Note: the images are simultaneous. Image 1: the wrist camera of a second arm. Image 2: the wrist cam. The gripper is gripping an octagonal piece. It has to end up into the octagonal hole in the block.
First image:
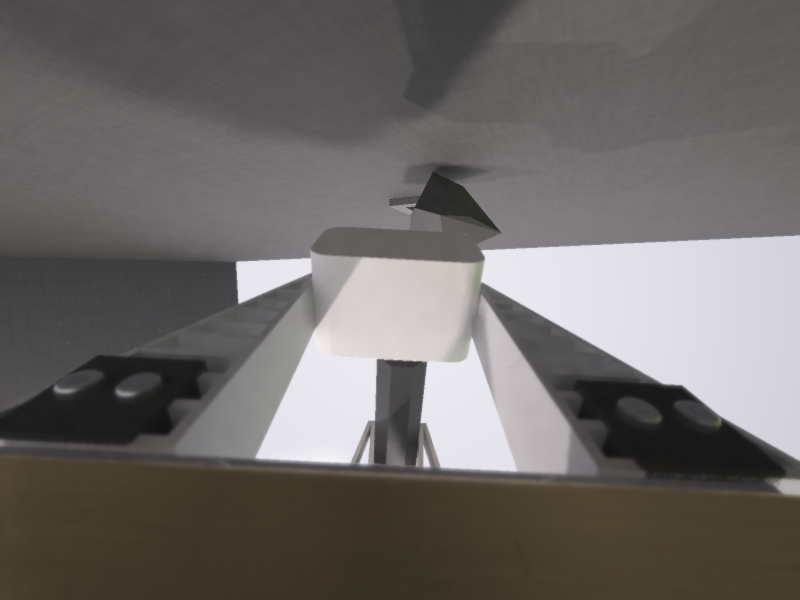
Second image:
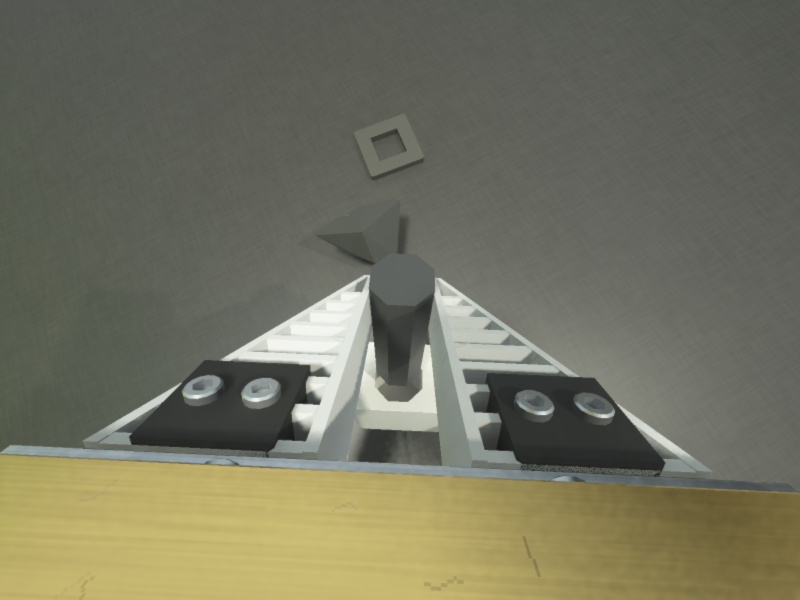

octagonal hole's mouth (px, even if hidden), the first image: (402, 336)
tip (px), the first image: (402, 351)
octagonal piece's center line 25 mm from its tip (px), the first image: (398, 404)
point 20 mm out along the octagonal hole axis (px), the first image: (399, 382)
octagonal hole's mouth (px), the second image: (398, 378)
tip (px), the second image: (398, 365)
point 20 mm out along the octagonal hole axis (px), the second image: (399, 359)
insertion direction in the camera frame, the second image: [-0.02, 0.56, 0.83]
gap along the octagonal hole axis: 8 mm
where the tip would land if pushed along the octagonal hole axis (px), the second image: (398, 372)
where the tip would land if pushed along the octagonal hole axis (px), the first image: (403, 332)

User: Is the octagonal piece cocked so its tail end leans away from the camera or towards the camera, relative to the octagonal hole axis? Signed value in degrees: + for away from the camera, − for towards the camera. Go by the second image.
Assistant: 0.0

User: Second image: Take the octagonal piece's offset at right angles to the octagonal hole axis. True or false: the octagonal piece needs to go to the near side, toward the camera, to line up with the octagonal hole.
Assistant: True

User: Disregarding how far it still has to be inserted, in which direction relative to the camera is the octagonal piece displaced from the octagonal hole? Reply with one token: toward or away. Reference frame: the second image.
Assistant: away
